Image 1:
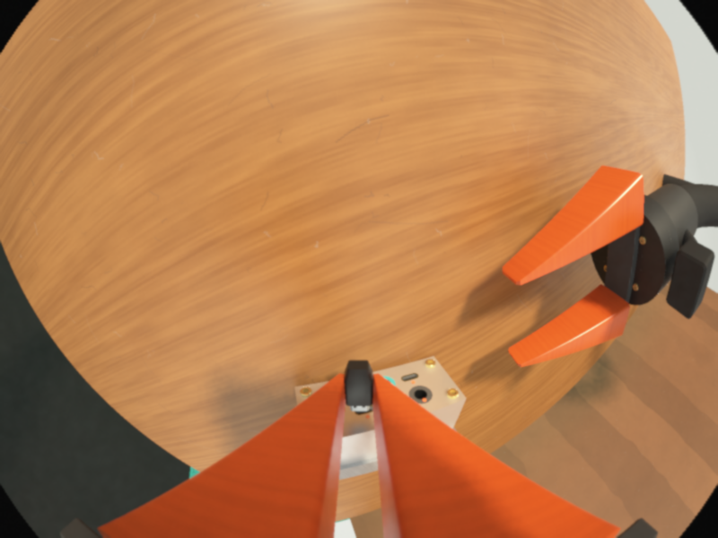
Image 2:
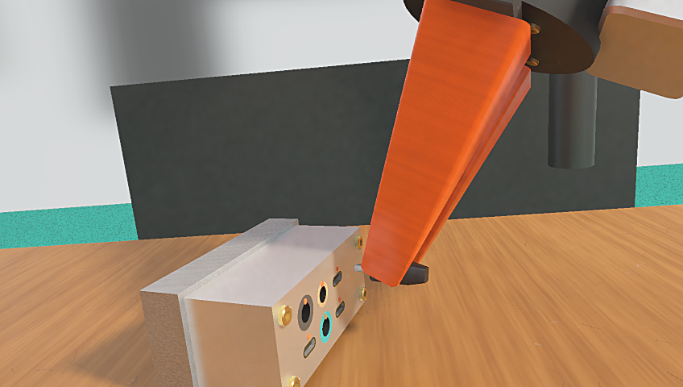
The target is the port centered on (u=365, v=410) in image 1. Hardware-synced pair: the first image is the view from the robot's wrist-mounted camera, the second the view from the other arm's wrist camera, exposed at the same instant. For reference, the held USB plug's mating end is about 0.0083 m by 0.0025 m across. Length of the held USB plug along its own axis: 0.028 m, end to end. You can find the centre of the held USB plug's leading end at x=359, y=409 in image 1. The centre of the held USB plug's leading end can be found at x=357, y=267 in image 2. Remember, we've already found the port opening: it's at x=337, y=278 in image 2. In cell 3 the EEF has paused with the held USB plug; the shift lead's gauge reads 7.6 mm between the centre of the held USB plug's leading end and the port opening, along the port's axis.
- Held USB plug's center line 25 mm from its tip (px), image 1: x=358, y=370
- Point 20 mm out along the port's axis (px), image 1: x=365, y=383
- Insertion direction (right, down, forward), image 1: [0.01, 0.91, 0.40]
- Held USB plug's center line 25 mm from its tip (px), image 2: x=419, y=274
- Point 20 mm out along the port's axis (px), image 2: x=385, y=282
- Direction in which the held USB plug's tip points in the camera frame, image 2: [-0.93, -0.05, 0.36]
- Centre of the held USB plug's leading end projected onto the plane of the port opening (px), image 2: x=339, y=266
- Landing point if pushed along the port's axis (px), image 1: x=359, y=418
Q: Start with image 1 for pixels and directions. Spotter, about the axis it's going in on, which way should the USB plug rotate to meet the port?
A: Counterclockwise
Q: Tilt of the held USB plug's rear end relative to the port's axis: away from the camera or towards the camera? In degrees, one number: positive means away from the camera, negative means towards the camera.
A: +3
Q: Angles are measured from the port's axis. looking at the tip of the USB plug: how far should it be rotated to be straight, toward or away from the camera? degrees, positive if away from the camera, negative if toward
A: +3°
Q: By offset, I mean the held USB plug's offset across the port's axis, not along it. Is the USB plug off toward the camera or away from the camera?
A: toward the camera
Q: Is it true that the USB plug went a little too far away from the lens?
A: No
